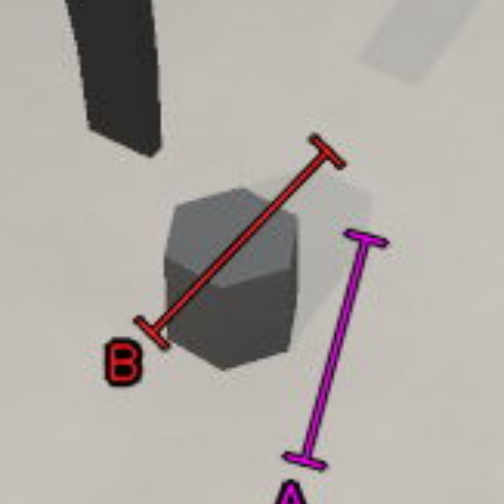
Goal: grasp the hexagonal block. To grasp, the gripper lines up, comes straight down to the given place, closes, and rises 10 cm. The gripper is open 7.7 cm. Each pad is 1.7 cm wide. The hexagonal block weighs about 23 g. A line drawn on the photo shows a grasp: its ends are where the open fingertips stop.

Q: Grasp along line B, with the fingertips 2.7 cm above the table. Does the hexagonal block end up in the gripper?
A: Yes
